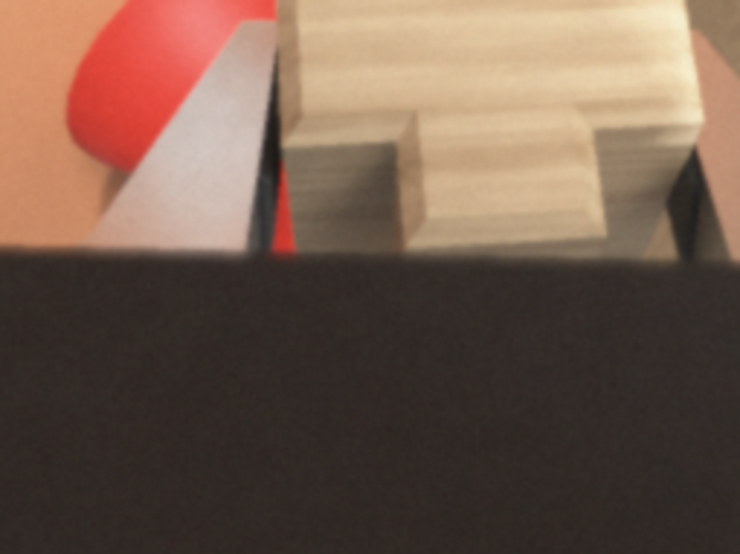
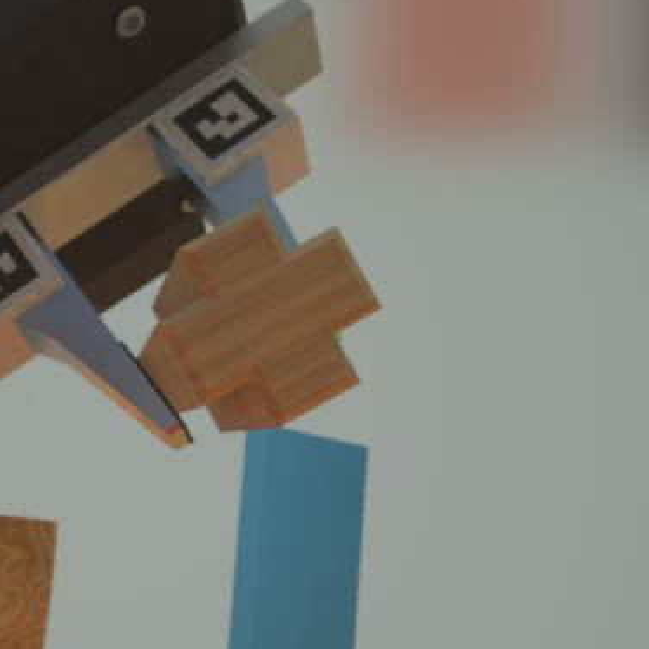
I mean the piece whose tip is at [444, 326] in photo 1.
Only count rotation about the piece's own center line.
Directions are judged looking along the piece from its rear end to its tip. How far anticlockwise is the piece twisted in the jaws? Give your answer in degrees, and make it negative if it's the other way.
+5

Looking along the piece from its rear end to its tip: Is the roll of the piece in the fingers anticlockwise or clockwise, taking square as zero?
Anticlockwise

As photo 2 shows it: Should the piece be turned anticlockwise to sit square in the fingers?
Yes
